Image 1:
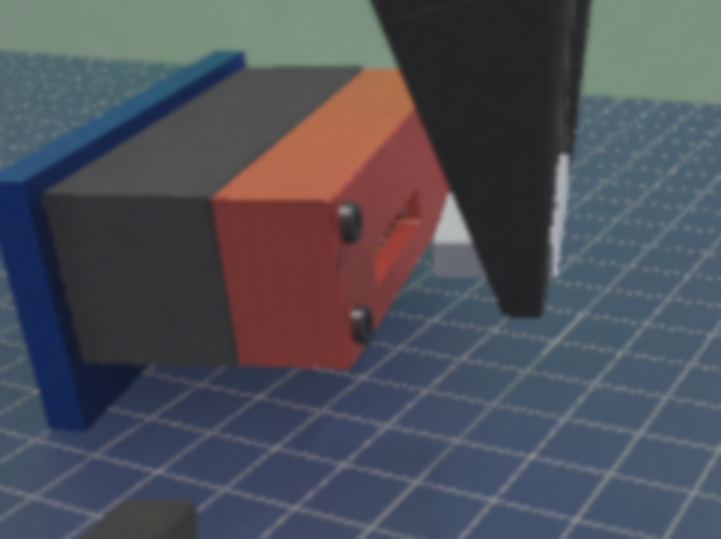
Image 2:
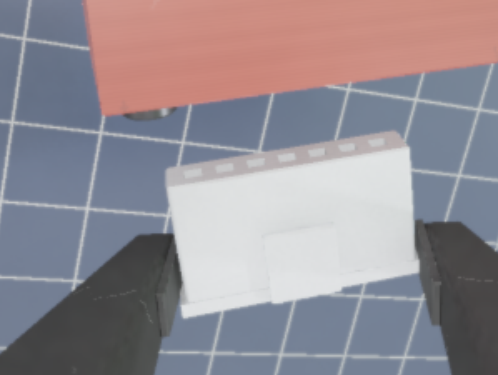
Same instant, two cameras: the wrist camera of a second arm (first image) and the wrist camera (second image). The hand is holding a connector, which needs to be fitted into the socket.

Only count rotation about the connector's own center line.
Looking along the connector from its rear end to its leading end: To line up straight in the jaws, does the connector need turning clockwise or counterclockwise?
Counterclockwise

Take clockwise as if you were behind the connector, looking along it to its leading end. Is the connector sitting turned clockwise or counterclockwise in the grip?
Clockwise

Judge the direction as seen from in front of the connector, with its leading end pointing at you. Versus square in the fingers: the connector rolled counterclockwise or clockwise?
Counterclockwise

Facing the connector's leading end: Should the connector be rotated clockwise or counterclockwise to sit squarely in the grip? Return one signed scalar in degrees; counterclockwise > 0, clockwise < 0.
-10
